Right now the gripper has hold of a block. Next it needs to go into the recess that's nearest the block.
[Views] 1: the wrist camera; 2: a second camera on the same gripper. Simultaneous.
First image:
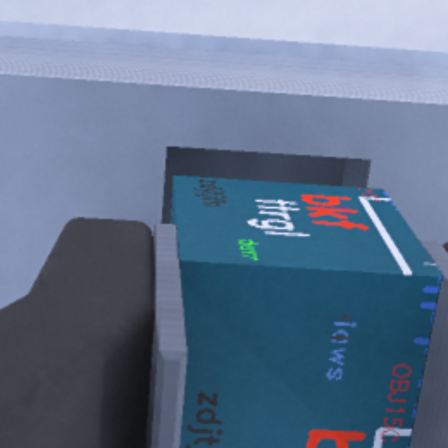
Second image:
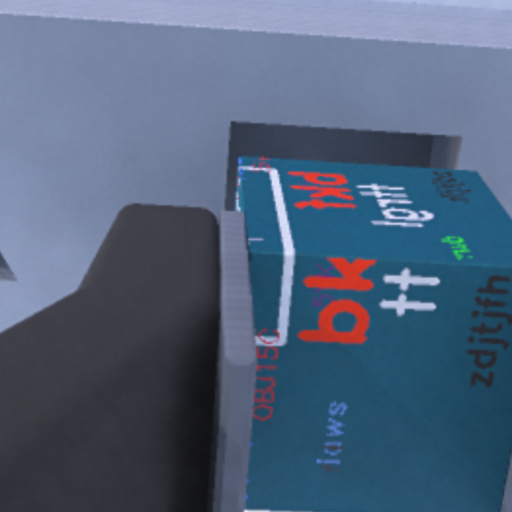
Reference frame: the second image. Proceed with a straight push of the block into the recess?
Yes. It's lined up and straight, so push it straight in.
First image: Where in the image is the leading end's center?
[267, 280]
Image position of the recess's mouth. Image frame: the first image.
[258, 250]
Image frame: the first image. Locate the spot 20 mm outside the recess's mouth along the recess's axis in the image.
[275, 311]
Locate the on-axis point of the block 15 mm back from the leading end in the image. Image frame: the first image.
[281, 332]
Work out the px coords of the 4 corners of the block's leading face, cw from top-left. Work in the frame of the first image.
[173, 174], [383, 188], [352, 377], [159, 366]
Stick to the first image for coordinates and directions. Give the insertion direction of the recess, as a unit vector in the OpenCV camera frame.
[-0.02, -0.44, 0.90]
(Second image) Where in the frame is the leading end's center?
[345, 275]
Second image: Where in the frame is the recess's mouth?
[334, 240]
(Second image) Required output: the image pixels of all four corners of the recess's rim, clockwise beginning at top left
[230, 121], [462, 136], [430, 348], [215, 336]
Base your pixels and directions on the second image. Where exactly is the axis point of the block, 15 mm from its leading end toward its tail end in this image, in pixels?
[362, 333]
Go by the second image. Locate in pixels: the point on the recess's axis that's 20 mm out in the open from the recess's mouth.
[354, 308]
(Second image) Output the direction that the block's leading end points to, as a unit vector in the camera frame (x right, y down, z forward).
[-0.03, -0.44, 0.90]
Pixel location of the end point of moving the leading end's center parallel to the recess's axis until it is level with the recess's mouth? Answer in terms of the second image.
[334, 240]
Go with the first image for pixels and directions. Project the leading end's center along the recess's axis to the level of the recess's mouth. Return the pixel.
[258, 250]
